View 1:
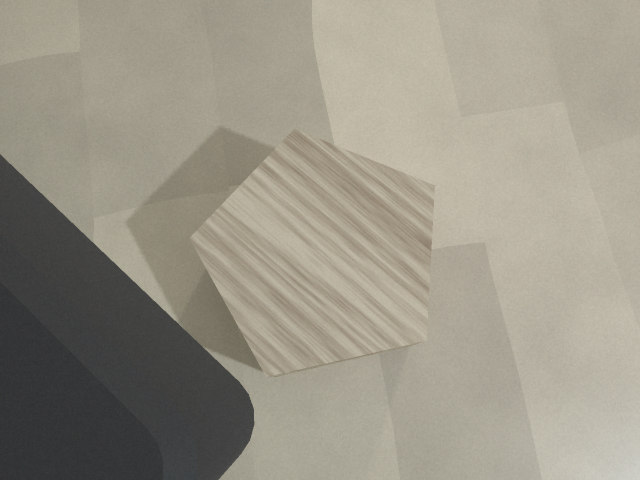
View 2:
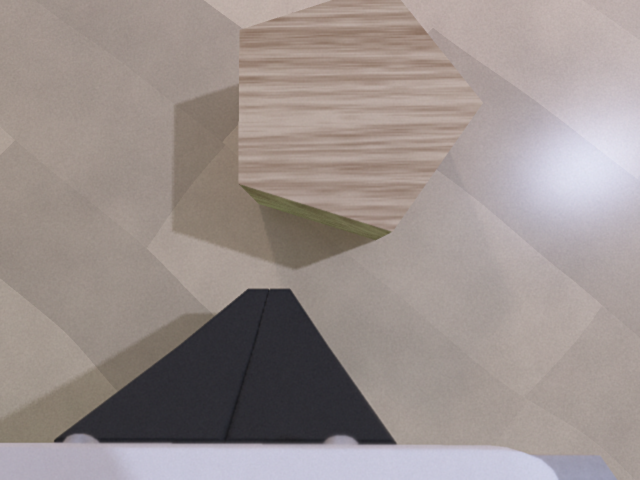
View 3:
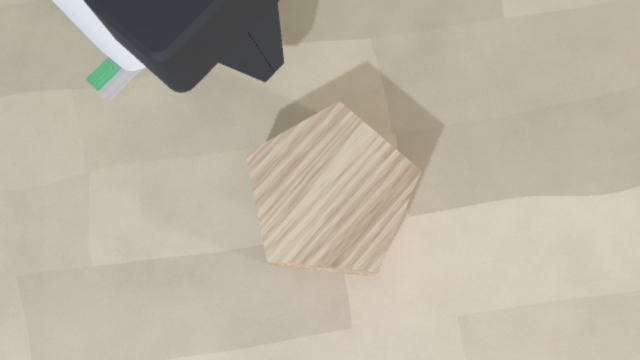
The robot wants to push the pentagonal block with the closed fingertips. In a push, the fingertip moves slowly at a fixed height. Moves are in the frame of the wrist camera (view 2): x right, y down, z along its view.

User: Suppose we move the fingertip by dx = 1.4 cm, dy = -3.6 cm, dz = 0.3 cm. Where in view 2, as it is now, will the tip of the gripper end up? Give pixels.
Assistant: (320, 169)

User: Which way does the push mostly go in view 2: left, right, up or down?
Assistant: up

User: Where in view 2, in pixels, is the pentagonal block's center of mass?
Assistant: (344, 126)

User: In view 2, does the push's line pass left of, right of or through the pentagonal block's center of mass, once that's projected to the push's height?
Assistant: Through it

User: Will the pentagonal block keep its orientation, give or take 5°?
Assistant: Yes

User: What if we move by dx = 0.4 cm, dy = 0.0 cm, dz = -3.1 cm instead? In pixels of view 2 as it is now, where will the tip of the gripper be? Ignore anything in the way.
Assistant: (269, 320)

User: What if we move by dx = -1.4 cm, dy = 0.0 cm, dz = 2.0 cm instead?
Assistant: (237, 287)

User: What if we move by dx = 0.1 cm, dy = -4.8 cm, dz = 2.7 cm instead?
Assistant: (283, 147)
